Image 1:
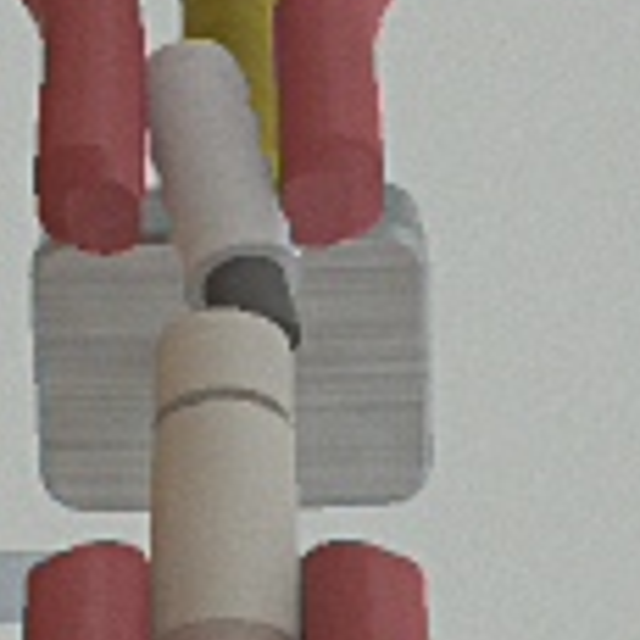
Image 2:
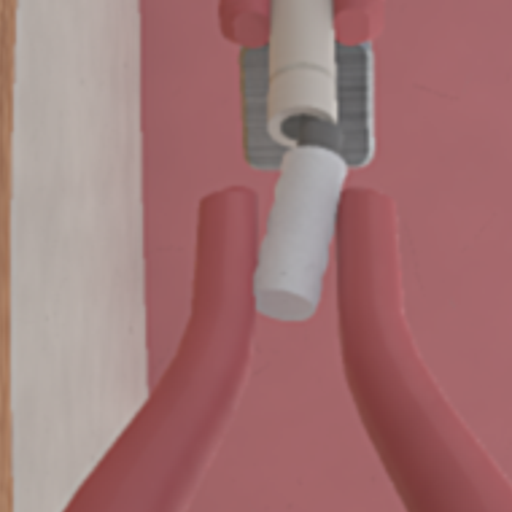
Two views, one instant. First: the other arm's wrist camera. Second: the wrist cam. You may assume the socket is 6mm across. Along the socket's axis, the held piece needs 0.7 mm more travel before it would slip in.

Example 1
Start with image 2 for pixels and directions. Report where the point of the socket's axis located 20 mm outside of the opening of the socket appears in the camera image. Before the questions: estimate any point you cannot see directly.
(303, 254)
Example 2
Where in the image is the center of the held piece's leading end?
(322, 132)
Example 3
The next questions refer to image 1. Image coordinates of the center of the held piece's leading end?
(260, 343)
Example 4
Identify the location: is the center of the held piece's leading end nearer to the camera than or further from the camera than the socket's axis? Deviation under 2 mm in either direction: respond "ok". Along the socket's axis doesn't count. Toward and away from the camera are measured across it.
ok
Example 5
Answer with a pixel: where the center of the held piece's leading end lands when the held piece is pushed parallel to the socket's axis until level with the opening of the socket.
(260, 351)
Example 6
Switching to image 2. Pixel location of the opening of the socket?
(302, 127)
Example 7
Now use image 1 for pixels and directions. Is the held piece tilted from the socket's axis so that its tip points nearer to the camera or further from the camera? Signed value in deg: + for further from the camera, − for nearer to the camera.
1.0
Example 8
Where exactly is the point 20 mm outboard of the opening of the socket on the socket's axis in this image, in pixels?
(219, 145)
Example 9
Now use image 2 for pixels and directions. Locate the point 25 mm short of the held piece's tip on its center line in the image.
(284, 293)
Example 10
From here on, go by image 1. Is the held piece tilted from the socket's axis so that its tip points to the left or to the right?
right
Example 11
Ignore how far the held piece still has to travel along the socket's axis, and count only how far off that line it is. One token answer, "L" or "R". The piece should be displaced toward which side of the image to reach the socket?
L
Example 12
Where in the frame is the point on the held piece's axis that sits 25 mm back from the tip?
(190, 91)
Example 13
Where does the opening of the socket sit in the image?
(222, 353)
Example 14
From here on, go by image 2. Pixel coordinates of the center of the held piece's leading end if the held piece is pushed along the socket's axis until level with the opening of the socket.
(321, 128)
